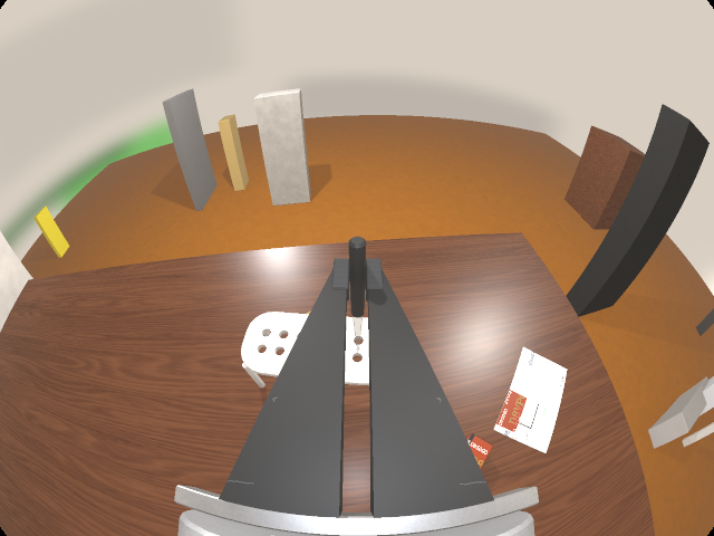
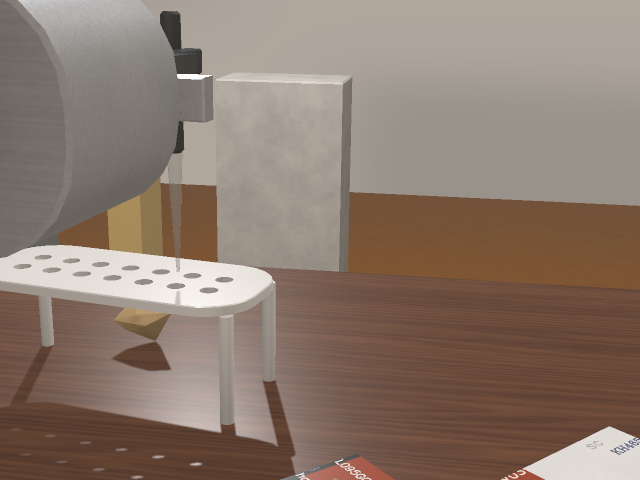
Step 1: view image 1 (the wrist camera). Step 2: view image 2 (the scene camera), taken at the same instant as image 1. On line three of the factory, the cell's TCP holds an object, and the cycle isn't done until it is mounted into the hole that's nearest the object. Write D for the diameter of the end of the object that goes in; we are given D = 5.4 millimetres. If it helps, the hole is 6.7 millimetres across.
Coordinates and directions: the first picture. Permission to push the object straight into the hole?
No. Shift the object 0.16 cm towards the camera. Then slide it straight in.
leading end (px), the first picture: (357, 351)
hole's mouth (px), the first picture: (357, 357)
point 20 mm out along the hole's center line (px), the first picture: (357, 342)
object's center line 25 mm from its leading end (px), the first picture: (357, 331)
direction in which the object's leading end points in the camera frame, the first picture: [0.00, 0.70, 0.71]
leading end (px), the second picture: (178, 271)
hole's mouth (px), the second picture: (175, 286)
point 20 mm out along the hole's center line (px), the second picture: (174, 232)
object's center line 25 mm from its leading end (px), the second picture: (176, 203)
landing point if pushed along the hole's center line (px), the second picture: (178, 284)
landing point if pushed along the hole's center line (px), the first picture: (357, 355)
